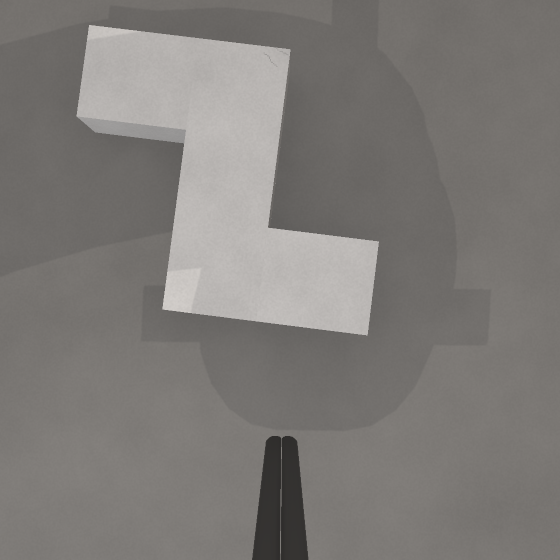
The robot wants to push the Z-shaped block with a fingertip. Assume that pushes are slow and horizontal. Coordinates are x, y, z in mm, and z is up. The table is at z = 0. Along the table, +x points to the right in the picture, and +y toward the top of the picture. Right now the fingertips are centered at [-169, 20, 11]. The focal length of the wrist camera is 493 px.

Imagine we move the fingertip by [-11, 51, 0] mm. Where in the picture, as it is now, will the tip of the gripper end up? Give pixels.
[248, 280]

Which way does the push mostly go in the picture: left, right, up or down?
up

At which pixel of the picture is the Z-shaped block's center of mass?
[229, 184]

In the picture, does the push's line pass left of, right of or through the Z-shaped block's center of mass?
Through it

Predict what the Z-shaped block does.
It slides along with almost no turn.

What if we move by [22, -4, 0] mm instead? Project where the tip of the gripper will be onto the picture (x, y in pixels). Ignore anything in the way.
[350, 454]

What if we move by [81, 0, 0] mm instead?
[535, 440]
